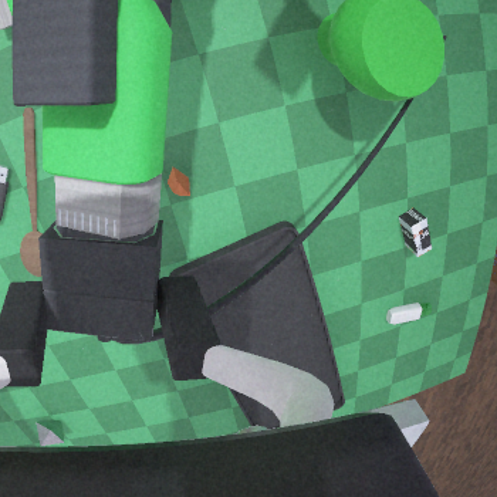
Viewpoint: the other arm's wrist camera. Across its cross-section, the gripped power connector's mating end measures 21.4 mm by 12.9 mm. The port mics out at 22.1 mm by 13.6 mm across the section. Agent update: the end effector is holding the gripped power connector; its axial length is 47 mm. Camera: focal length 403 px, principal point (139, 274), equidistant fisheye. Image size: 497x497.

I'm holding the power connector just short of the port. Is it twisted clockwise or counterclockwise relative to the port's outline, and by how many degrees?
Clockwise, 16 degrees.
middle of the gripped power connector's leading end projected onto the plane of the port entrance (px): (101, 232)
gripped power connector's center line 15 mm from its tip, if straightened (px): (101, 154)
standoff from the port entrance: 2.2 mm
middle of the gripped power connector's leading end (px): (101, 222)
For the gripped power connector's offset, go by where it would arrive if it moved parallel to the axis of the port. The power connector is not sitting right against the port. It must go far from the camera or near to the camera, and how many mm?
Far from the camera, by 2.5 mm.
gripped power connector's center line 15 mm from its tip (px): (102, 154)
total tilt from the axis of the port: 2°
